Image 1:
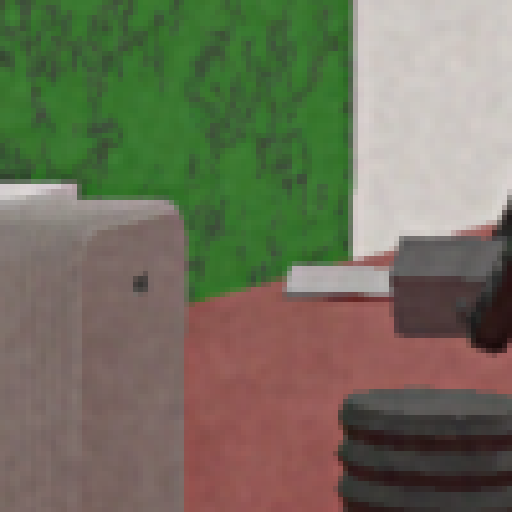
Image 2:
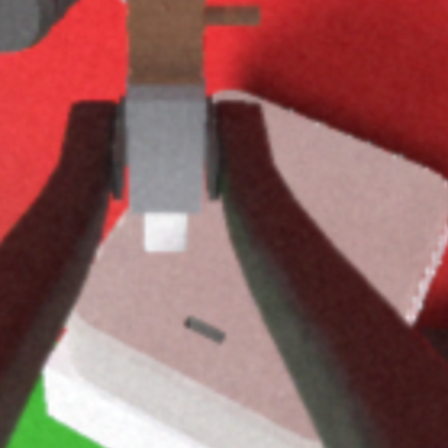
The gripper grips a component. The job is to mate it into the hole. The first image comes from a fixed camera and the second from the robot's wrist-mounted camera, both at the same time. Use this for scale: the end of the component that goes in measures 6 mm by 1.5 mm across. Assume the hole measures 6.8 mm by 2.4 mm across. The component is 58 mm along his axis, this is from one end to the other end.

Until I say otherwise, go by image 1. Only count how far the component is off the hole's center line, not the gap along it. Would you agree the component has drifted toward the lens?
No
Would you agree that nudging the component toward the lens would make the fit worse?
No
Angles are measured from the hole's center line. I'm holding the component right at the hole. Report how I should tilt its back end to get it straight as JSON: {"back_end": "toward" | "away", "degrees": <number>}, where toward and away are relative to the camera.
{"back_end": "toward", "degrees": 2}
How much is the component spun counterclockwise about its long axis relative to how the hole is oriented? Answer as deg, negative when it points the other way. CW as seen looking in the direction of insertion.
29
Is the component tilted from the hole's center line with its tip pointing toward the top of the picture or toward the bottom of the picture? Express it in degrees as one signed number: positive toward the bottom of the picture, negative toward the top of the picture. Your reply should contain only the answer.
1
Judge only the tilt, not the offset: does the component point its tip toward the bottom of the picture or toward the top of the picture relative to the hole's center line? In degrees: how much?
1° down
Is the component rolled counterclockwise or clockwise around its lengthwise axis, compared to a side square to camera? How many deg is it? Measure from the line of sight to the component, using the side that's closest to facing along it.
Hard to tell from this view: probably between 11° clockwise and 42° counterclockwise. I'd look again from closer, or from another side.
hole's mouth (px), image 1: (141, 284)
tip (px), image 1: (288, 282)
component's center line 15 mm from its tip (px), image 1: (402, 285)
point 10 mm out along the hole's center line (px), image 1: (215, 287)
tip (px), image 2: (165, 246)
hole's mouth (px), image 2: (204, 329)
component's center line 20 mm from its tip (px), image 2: (165, 160)
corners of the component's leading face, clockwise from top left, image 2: (145, 242), (185, 242), (186, 251), (145, 250)
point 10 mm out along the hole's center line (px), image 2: (209, 296)
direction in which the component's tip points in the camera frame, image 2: [0.01, 0.70, 0.72]
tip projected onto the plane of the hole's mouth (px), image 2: (161, 309)
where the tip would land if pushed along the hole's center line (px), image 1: (157, 277)
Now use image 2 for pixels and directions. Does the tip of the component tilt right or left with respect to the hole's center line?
right
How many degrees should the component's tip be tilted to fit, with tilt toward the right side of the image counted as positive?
-2°
